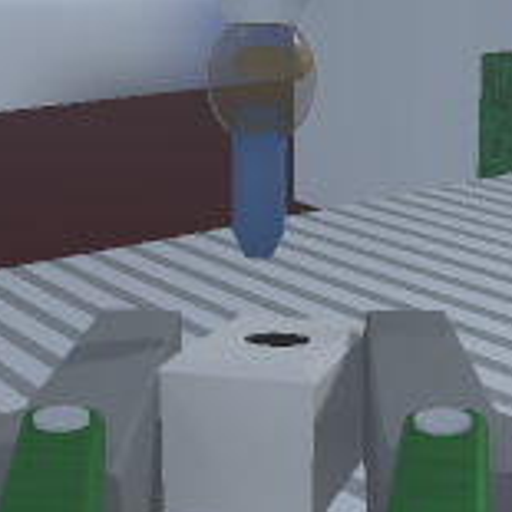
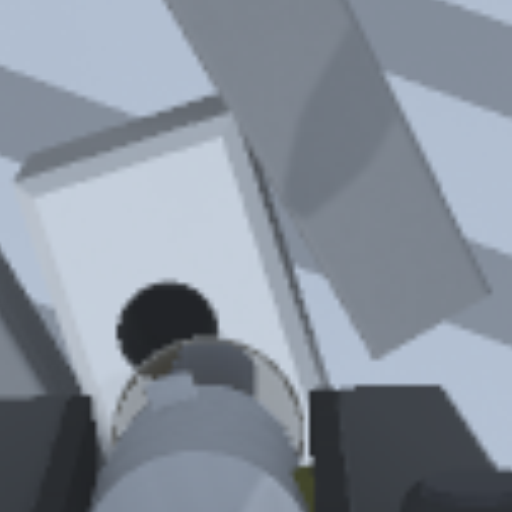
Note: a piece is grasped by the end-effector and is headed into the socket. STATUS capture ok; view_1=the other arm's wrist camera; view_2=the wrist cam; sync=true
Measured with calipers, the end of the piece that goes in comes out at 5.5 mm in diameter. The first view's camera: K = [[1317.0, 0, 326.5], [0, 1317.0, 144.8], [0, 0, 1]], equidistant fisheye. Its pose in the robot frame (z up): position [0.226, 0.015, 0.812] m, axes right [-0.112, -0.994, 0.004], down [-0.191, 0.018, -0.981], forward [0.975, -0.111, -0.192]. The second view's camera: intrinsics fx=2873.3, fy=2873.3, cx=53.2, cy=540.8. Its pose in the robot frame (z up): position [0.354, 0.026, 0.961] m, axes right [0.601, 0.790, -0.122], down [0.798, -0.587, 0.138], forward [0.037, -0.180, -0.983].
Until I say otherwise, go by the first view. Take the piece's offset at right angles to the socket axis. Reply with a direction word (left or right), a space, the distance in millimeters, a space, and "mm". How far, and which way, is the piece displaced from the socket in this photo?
left 2.2 mm

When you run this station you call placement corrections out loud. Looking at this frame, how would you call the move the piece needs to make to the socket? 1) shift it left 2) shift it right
2

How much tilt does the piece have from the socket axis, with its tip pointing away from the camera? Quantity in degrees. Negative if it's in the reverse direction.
0

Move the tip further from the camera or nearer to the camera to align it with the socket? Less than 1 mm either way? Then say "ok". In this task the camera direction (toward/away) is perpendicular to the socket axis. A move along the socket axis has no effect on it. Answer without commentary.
Nearer

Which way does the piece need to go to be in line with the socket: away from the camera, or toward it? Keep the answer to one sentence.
It needs to go toward the camera.

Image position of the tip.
(257,257)

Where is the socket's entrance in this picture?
(277,339)

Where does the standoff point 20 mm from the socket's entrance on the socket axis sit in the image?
(281,146)

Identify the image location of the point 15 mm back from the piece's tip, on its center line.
(260,113)

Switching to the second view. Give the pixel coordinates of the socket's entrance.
(168,332)

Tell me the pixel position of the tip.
(213,370)

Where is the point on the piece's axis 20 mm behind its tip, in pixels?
(208,439)

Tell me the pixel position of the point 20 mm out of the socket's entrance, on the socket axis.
(157,394)

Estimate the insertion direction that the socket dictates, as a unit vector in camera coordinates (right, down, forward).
[0.07, -0.26, 0.96]

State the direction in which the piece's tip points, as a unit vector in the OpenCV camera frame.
[0.07, -0.26, 0.96]

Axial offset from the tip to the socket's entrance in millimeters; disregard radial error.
8.2 mm

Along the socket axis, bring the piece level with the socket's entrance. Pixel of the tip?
(215,345)

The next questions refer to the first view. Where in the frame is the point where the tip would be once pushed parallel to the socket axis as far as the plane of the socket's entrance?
(256,334)
